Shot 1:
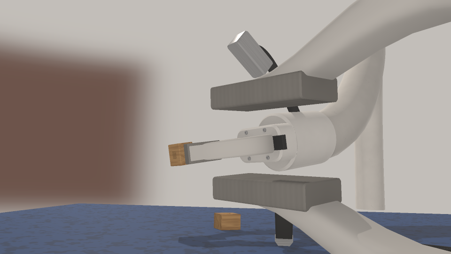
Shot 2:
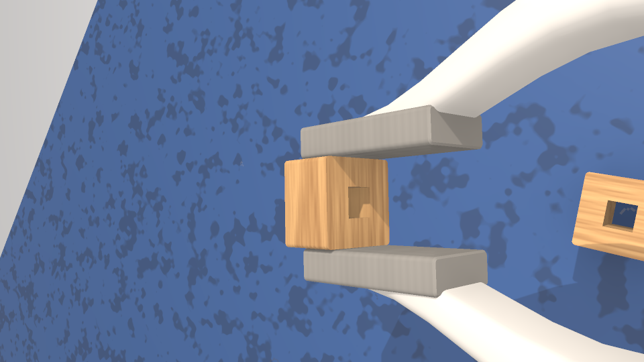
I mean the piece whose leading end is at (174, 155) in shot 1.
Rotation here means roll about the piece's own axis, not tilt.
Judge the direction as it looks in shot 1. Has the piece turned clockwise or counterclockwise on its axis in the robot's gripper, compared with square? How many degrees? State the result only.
1 degree counterclockwise
